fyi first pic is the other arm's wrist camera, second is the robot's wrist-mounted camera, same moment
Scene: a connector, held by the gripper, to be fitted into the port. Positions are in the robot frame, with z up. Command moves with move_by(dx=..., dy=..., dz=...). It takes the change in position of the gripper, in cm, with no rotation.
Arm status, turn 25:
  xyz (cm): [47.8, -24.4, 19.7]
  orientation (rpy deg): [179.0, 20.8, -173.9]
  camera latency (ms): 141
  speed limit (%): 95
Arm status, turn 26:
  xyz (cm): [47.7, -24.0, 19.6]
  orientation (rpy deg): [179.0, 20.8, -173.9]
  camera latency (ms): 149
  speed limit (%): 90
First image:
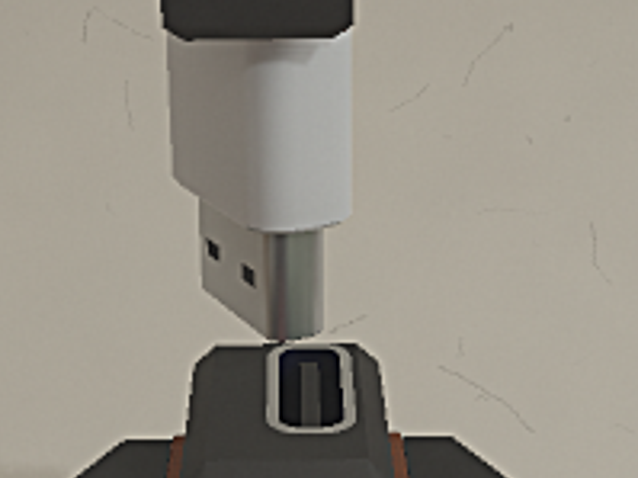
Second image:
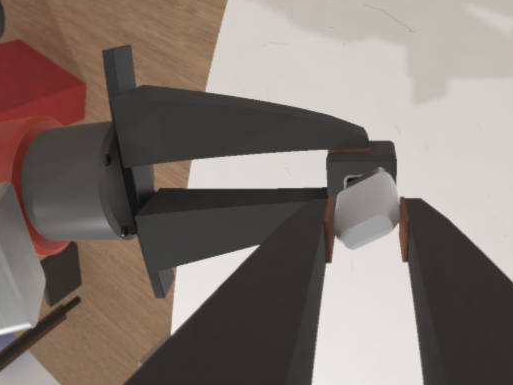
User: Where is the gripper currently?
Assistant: [47.7, -24.0, 19.6]

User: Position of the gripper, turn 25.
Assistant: [47.8, -24.4, 19.7]

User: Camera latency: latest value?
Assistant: 149 ms

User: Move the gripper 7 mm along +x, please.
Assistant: move_by(dx=0.7, dy=0.0, dz=0.0)
